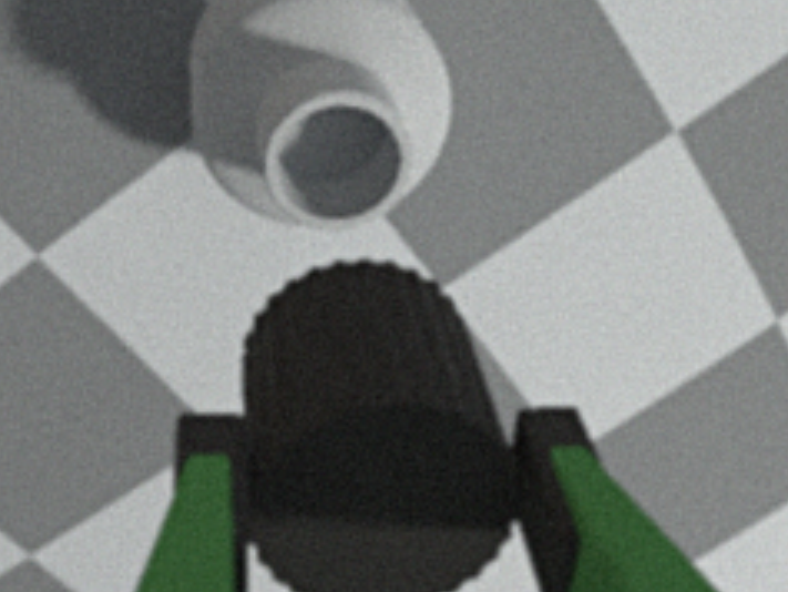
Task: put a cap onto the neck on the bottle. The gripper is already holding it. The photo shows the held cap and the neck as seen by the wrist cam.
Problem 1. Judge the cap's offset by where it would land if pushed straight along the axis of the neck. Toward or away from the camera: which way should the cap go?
Toward the camera

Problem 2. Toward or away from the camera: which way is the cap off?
Away from the camera

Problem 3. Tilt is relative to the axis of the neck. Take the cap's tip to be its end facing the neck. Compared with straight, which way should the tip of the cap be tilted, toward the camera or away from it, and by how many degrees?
Toward the camera, 2°

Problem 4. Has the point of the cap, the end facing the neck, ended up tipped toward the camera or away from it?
Away from it

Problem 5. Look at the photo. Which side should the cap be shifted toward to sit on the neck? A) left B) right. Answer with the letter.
B

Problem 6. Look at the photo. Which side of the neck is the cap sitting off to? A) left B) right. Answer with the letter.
A
